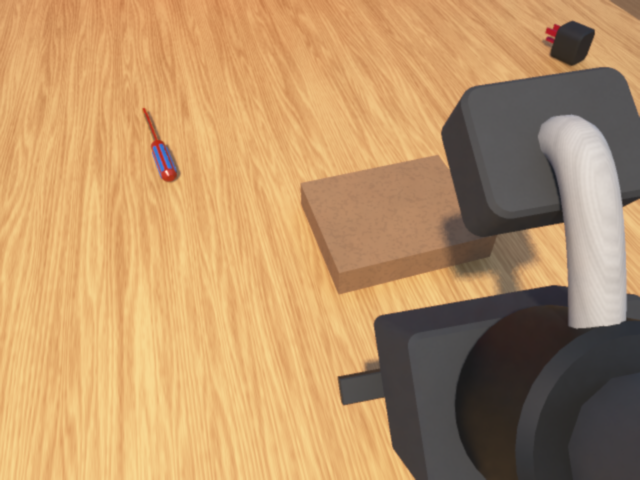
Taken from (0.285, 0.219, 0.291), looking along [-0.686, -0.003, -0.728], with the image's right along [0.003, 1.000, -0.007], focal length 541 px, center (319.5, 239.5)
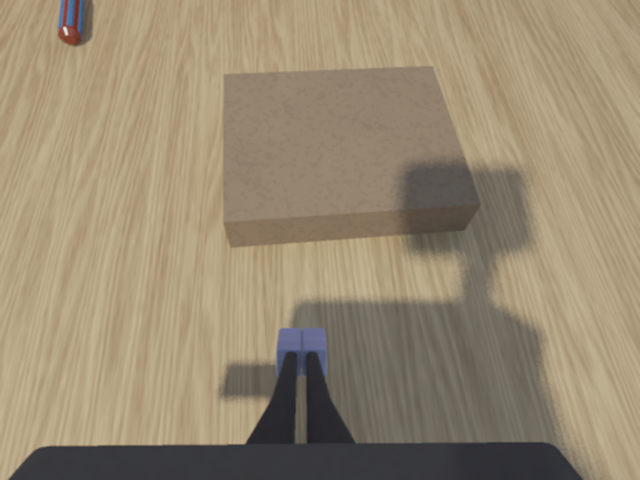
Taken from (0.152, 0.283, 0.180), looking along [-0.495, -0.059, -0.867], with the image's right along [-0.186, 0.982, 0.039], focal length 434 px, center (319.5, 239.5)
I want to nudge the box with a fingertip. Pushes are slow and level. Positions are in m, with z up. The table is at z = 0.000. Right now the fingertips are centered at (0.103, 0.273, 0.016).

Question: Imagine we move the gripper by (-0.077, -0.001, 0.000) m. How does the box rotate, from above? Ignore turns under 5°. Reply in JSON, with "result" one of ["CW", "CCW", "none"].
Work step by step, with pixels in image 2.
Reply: The push goes from (301, 340) to (334, 183).
In image 2, it goes mostly up.
The center of mass is at (339, 149). Projected to the push's height, it's at (340, 143).
The push's line passes through the center of mass.
Pushing up, through the center of mass, slides it with almost no turn.
Answer: {"result": "none"}

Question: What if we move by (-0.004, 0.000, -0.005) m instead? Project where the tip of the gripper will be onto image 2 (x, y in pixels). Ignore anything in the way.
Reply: (304, 333)
